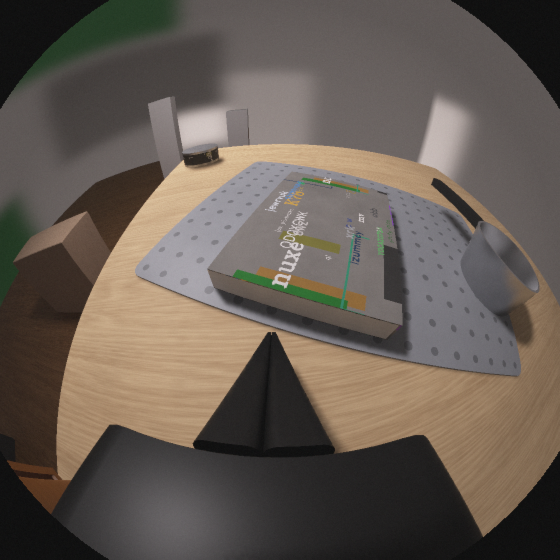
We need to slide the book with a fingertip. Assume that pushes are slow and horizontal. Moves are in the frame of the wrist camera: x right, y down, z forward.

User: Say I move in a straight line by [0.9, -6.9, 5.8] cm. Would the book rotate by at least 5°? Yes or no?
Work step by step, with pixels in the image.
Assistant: The push goes from [271, 336] to [284, 240].
In the image, it goes mostly up.
The center of mass is at [326, 224]. Projected to the push's height, it's at [327, 219].
The push's line passes left of the center of mass.
Pushing up, left of the center of mass, turns it clockwise.
Answer: Yes

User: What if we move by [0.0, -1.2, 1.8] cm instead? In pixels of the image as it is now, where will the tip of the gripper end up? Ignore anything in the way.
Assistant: [272, 312]
